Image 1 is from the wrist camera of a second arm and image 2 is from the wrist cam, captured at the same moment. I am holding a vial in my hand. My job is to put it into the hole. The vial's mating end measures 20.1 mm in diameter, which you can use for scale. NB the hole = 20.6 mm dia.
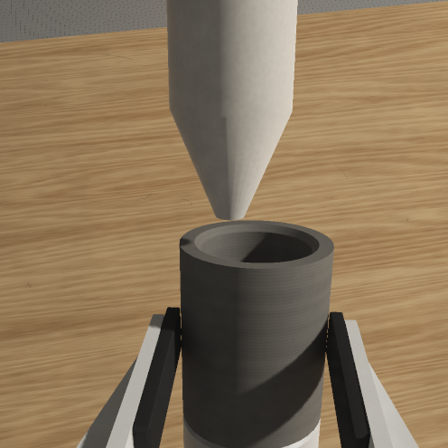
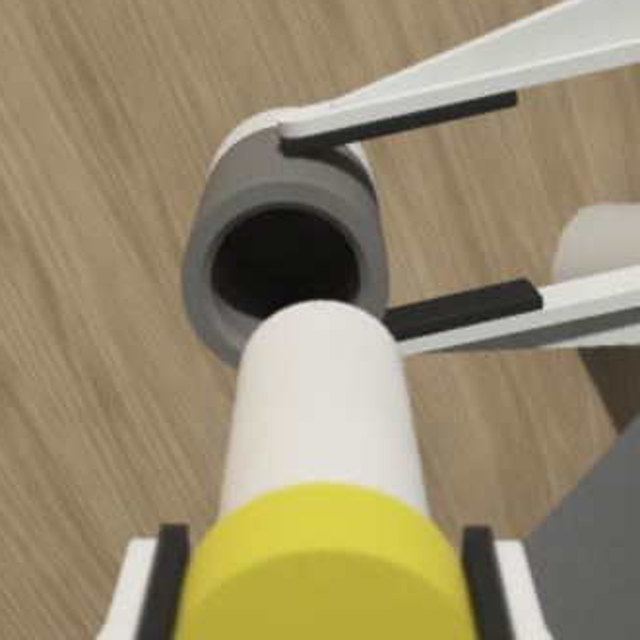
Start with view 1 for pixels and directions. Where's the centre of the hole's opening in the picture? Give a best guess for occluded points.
(256, 241)

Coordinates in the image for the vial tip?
(229, 216)

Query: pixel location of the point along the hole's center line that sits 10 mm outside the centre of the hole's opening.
(258, 188)

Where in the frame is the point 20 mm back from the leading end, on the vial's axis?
(231, 96)

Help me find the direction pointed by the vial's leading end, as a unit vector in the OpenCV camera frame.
[-0.03, 0.93, 0.37]

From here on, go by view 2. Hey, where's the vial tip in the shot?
(321, 327)

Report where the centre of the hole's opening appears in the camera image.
(285, 285)

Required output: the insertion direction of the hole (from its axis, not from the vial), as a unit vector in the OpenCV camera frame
[-0.01, -0.44, 0.90]

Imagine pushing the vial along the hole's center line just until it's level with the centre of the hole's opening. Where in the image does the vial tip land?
(320, 313)

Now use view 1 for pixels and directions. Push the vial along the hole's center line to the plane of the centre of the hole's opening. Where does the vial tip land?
(229, 247)

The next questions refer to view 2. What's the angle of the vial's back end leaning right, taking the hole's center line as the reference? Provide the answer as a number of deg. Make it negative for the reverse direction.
0

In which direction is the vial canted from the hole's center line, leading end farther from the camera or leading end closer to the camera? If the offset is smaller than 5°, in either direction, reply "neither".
neither

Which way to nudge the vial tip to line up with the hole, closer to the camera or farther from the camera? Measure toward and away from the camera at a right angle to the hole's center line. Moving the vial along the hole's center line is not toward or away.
closer

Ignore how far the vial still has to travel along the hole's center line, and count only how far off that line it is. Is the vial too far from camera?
Yes

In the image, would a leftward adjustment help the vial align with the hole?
Yes

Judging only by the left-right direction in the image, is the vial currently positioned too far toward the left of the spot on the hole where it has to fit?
No

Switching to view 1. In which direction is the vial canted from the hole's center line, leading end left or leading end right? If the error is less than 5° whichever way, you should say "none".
none
